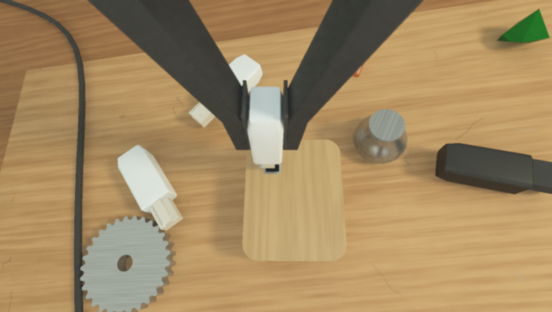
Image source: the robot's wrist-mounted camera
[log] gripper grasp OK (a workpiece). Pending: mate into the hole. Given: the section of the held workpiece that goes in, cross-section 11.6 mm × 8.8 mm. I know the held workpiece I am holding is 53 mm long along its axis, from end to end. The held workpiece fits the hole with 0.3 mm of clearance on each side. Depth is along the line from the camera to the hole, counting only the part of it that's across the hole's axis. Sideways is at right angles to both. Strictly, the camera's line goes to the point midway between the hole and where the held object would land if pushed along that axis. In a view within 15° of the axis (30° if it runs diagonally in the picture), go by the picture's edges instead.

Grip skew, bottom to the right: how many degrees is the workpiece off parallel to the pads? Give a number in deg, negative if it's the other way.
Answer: 0
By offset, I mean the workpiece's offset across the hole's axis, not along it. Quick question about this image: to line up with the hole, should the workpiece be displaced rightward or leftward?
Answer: It should be displaced rightward.
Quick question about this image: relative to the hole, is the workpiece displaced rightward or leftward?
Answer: It's displaced leftward.
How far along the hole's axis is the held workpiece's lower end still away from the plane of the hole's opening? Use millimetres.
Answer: 5.3 mm
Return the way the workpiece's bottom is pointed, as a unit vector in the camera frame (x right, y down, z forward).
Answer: [0.00, 0.37, 0.93]
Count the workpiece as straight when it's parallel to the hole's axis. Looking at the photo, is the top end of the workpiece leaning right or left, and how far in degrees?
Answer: Right, 7°
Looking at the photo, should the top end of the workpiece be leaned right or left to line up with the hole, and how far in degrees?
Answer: Left, 7°
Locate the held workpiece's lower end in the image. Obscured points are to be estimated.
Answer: (268, 157)
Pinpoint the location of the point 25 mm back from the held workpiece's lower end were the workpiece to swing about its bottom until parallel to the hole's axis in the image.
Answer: (260, 139)
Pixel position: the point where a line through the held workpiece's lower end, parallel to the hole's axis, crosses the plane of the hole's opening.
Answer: (269, 161)
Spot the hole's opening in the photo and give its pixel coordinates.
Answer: (272, 161)
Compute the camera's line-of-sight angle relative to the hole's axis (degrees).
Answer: 20
